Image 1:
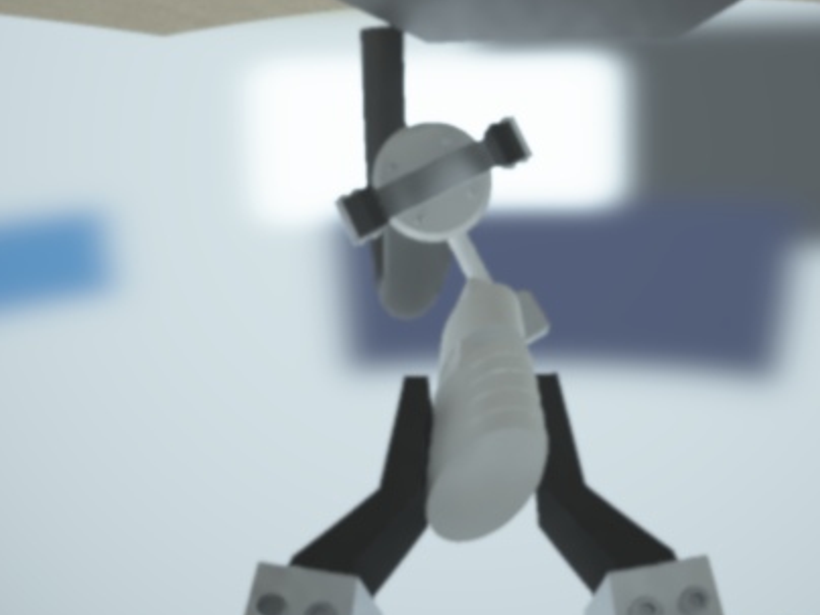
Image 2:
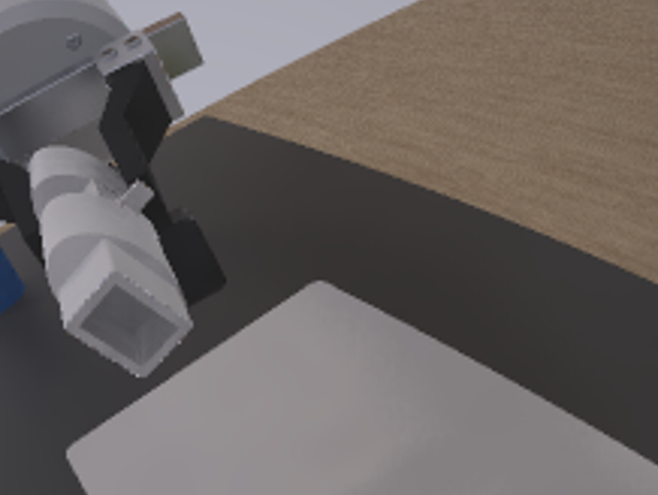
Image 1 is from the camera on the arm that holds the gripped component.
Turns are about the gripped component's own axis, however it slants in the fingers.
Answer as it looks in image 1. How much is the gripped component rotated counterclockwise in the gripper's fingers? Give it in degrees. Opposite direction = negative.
-23.1
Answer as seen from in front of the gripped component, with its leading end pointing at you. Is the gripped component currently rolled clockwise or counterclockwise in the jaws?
counterclockwise
